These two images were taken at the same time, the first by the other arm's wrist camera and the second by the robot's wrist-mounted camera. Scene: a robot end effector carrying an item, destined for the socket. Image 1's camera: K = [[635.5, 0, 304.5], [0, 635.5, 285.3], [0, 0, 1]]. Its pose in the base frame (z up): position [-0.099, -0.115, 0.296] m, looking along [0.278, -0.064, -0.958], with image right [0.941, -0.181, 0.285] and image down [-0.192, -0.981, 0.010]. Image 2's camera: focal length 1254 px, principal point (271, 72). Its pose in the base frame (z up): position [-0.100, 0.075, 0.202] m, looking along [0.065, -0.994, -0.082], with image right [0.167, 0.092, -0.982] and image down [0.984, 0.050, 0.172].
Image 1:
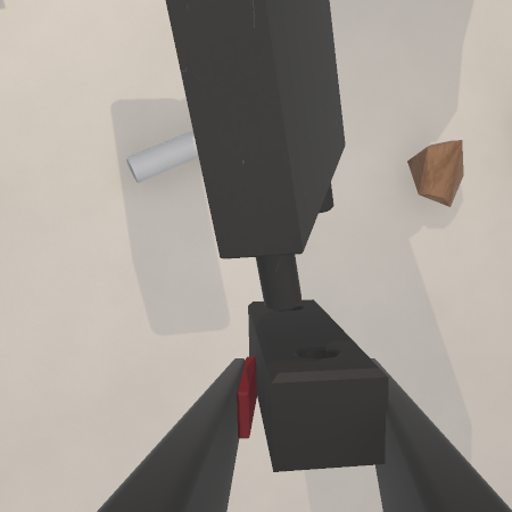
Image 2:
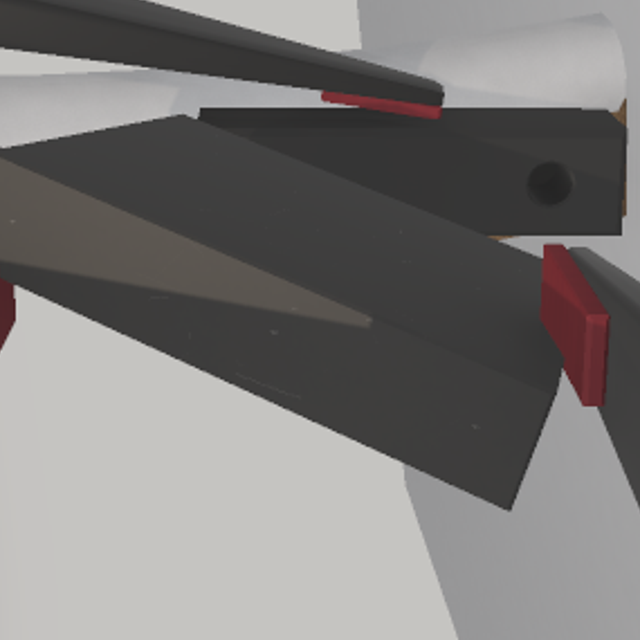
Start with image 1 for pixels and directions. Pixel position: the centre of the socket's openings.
(300, 326)

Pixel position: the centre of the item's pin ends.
(305, 249)

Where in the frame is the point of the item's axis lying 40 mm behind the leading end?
(273, 37)

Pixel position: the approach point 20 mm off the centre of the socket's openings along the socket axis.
(299, 233)

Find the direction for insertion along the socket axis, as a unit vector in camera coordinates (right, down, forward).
[0.01, 0.99, 0.14]

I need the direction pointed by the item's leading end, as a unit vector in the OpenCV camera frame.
[0.14, 0.89, 0.43]

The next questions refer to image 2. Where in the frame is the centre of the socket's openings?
(411, 184)

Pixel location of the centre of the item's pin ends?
(377, 218)

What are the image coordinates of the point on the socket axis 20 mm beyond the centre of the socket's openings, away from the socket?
(425, 222)

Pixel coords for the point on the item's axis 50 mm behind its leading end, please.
(291, 281)

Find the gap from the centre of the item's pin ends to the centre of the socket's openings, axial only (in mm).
17.3 mm

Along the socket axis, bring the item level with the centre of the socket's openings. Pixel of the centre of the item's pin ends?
(369, 186)

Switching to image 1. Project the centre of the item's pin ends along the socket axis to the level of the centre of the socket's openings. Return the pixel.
(306, 333)

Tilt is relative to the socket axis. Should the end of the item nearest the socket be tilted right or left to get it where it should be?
left

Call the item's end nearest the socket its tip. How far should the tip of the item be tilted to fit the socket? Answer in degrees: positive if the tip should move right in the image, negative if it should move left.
-7.2°

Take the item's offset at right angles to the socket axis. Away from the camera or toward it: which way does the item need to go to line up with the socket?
away

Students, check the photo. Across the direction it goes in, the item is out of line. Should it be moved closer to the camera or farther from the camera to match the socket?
Farther

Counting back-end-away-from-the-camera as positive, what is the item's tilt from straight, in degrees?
-17.4 degrees

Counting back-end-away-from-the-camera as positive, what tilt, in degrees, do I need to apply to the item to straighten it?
17.4 degrees

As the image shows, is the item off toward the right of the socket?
Yes

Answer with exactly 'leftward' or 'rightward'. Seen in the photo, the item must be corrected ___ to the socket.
leftward

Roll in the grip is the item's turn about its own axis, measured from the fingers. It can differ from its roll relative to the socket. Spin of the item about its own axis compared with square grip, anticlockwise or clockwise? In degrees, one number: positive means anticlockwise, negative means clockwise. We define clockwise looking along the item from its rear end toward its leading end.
-19.6

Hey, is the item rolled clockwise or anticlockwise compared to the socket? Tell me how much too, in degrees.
clockwise, 18.3°

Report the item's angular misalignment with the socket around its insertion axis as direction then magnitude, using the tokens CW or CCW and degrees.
CW 18.3
